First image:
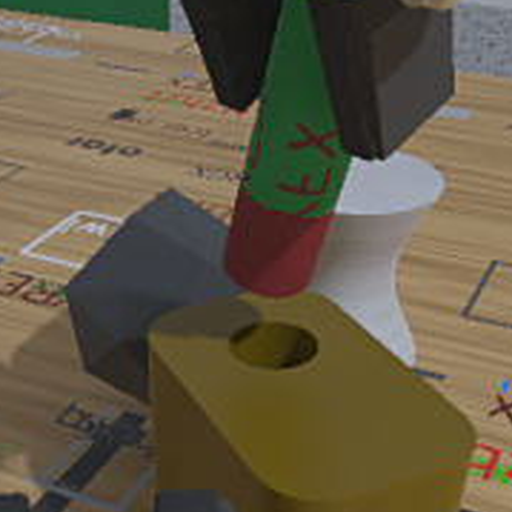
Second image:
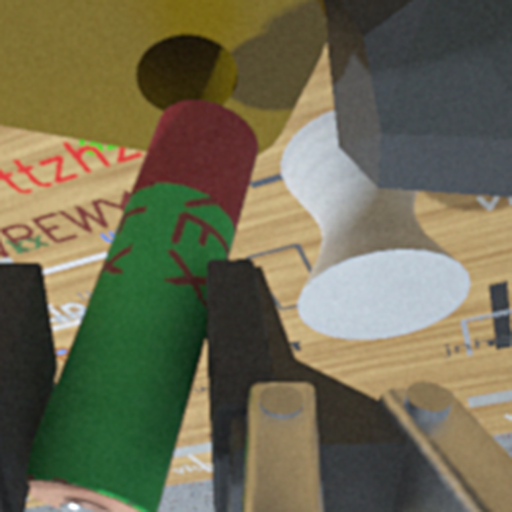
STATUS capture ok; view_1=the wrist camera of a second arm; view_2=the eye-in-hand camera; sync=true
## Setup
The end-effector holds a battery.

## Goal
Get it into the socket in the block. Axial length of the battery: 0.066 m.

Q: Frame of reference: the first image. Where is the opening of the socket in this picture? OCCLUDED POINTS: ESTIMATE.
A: (273, 344)
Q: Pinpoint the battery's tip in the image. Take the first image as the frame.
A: (266, 268)
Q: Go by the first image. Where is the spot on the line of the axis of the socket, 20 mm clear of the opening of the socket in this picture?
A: (278, 254)
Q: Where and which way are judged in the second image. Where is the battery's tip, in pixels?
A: (208, 139)
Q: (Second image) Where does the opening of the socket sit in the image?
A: (187, 77)
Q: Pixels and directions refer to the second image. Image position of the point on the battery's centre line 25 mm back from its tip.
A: (169, 254)
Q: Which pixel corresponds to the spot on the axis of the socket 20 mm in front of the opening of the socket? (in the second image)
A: (188, 157)
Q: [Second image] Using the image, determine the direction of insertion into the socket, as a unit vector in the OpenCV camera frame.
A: [-0.03, -0.85, 0.52]
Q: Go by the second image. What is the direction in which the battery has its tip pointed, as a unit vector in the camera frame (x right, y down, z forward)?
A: [0.24, -0.84, 0.49]
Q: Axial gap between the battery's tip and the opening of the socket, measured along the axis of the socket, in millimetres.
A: 15.5 mm
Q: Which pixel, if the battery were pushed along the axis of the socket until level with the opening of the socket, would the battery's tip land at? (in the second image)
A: (205, 78)
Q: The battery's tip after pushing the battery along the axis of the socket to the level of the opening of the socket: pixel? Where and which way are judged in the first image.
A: (262, 337)
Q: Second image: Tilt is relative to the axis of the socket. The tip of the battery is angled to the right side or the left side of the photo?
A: It is angled to the right side.
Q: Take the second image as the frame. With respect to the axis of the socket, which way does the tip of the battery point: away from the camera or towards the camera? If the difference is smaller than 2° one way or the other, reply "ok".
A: ok
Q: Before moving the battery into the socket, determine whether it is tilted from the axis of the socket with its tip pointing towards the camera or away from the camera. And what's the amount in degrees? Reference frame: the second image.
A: 0.9° towards
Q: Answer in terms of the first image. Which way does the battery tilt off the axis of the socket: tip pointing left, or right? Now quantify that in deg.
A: 11.7° left
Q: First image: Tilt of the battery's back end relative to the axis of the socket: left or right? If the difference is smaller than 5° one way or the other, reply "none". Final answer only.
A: Right
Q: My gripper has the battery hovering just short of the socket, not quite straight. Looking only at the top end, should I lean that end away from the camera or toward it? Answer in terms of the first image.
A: Away from the camera.
